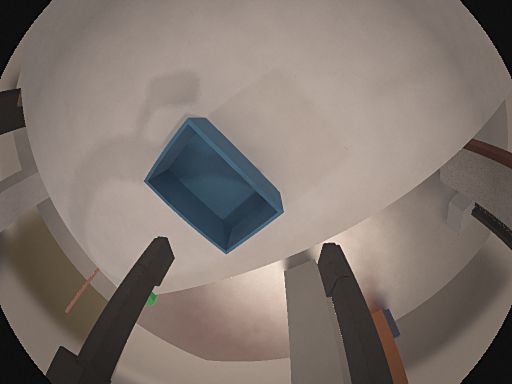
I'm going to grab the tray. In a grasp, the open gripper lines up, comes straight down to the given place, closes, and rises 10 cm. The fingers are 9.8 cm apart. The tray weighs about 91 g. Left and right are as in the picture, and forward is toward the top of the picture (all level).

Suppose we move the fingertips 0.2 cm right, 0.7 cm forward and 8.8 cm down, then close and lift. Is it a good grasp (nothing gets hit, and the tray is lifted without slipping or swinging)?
Yes
